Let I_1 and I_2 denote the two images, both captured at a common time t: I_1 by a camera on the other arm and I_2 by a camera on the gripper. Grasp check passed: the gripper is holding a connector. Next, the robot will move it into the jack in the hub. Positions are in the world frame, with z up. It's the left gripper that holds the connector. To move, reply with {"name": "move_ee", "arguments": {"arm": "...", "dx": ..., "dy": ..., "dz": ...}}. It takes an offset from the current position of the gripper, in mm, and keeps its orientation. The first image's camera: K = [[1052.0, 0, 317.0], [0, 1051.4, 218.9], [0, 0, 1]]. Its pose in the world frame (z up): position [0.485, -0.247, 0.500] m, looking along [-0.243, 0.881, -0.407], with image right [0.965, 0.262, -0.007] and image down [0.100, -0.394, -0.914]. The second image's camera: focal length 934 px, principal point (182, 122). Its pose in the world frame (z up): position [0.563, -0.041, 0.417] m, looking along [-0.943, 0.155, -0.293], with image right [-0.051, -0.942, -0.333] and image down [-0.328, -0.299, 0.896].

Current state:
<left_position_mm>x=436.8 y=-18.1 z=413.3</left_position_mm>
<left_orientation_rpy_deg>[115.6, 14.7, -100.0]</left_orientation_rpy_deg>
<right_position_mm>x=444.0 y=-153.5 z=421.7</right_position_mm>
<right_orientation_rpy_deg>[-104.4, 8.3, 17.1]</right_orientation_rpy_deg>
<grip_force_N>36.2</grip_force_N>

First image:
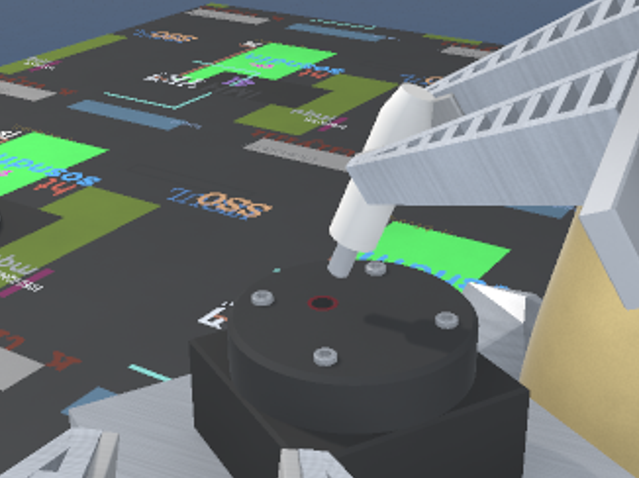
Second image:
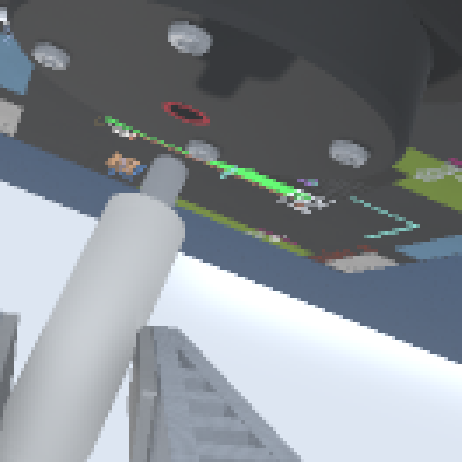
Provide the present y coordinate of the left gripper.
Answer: -18.1
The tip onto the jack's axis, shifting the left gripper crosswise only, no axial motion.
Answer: {"name": "move_ee", "arguments": {"arm": "left", "dx": -4.1, "dy": 1.4, "dz": 0.0}}
